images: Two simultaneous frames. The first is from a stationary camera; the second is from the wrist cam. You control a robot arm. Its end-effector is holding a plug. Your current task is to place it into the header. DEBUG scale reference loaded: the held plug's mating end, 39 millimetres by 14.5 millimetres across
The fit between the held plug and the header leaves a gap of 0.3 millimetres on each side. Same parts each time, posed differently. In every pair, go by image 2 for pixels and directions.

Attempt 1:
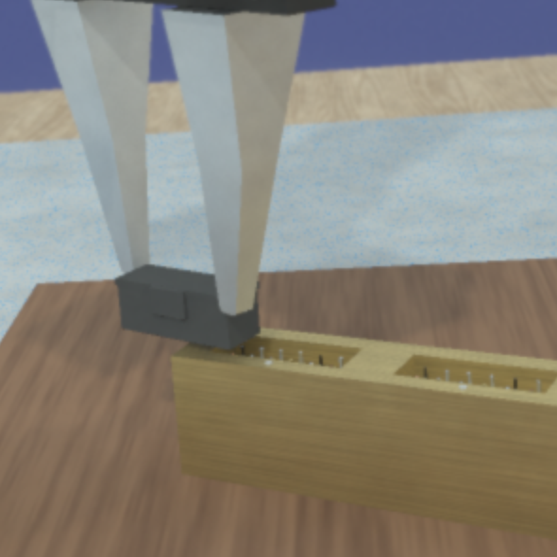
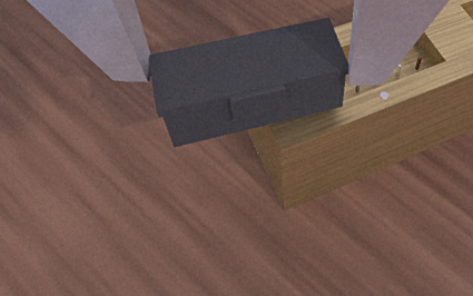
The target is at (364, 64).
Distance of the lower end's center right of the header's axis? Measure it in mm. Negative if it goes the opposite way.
-26.6
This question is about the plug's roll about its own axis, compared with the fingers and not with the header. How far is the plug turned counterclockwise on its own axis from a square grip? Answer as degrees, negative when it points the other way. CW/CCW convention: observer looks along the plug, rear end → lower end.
17
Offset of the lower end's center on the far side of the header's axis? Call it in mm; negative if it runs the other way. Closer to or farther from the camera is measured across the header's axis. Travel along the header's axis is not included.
-13.4
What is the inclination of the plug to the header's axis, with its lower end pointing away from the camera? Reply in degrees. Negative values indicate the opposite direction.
0
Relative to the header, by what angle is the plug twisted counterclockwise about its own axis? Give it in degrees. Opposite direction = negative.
-9

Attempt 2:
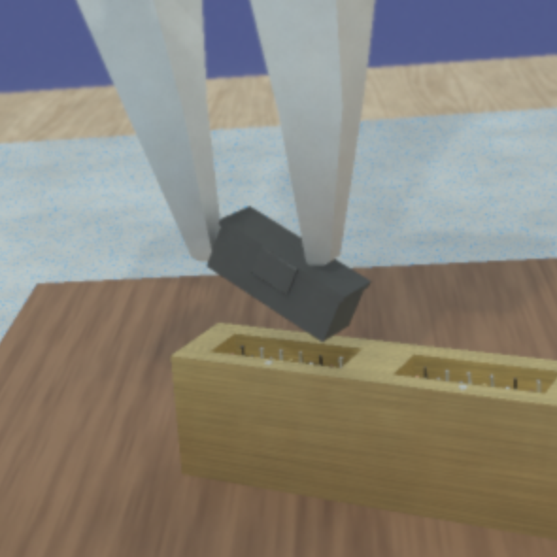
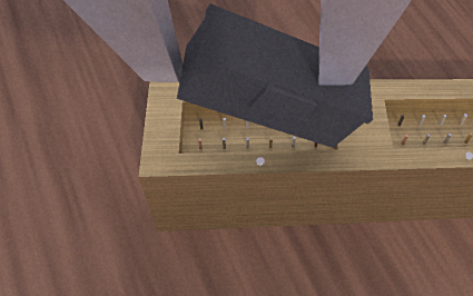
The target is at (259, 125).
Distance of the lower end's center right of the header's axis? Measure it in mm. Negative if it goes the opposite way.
0.1
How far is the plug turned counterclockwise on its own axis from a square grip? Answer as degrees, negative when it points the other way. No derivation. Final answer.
1
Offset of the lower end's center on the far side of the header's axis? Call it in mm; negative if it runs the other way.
-2.7
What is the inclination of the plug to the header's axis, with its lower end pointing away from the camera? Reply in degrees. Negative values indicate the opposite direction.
-1
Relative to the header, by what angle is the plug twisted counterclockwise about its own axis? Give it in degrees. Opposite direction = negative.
-5

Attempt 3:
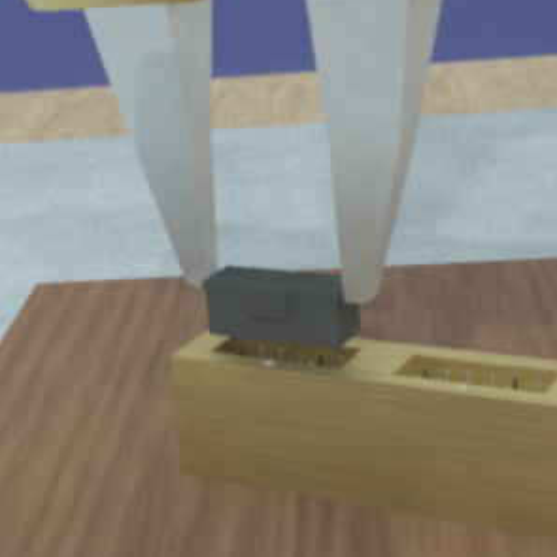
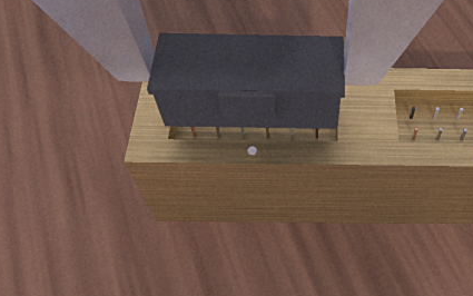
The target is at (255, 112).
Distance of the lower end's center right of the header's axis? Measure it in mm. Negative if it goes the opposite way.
0.0
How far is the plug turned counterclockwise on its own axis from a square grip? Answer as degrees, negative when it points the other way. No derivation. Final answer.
0
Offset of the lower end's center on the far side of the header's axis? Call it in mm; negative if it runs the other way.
0.0
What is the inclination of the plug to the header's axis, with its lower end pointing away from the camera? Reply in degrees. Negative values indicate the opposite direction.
0
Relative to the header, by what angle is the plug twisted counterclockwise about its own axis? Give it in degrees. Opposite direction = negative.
0
